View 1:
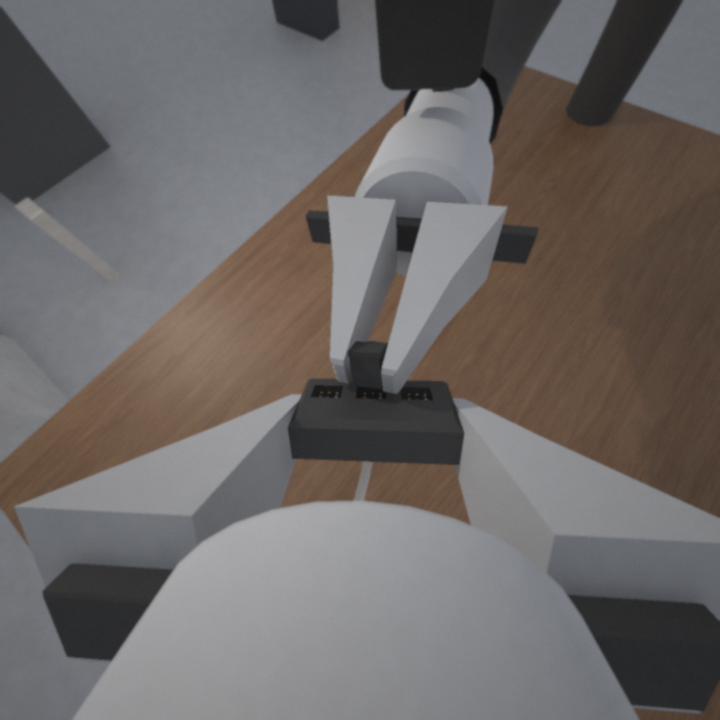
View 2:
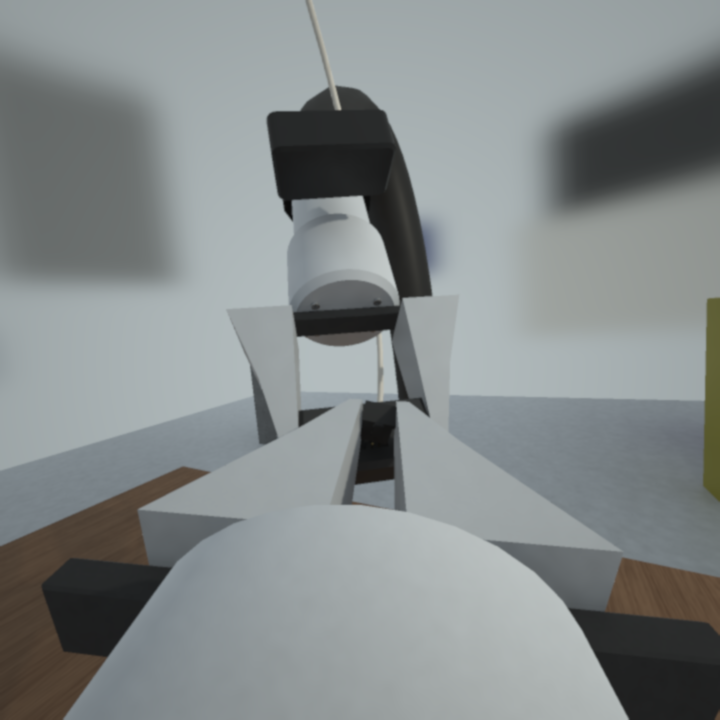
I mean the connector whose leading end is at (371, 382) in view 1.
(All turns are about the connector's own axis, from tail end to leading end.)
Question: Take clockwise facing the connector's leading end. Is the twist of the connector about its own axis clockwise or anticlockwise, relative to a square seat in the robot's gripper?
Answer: anticlockwise
